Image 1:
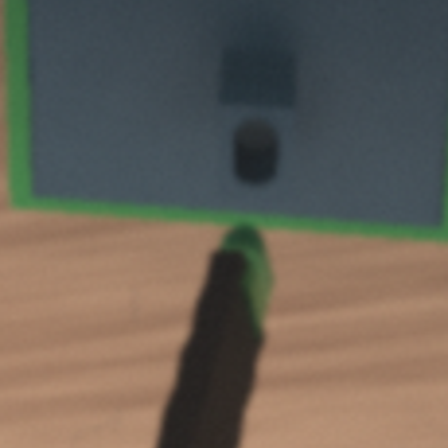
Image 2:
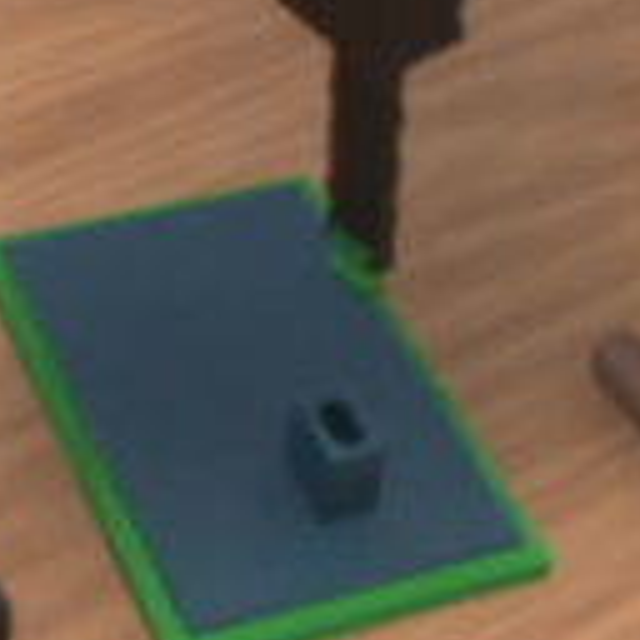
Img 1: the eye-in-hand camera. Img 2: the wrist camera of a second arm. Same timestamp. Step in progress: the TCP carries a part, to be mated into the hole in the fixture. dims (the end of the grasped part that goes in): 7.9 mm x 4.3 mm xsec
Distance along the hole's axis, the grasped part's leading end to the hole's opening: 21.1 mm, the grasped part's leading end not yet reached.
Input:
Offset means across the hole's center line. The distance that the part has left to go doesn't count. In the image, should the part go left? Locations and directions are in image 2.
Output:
No

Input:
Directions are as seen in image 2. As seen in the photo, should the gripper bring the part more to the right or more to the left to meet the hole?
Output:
It should bring it more to the right.

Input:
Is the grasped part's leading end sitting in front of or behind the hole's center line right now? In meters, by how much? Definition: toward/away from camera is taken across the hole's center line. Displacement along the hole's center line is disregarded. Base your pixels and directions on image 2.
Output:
0.0017 m behind

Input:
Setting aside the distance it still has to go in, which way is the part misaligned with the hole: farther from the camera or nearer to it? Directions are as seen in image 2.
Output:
Farther

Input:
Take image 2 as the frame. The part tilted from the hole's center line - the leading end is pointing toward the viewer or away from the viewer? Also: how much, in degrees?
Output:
4° away

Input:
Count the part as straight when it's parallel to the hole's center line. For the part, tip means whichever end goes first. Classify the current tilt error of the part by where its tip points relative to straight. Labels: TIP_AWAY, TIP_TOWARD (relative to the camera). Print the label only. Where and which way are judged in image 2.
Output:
TIP_AWAY

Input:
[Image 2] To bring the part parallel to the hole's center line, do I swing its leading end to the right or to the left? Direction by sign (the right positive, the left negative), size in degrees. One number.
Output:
-6

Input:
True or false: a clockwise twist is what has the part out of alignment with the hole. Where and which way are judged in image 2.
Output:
False

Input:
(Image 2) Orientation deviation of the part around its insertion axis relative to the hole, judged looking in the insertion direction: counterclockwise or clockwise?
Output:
counterclockwise
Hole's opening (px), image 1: [255, 153]
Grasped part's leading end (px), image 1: [250, 252]
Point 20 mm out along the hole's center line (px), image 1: [249, 262]
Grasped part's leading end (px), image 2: [358, 290]
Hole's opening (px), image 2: [341, 421]
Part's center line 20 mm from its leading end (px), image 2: [363, 168]
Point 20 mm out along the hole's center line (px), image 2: [363, 307]
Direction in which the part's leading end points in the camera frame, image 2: [0.00, 0.71, 0.71]
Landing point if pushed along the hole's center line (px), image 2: [335, 410]
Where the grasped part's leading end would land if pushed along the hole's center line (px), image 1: [256, 138]
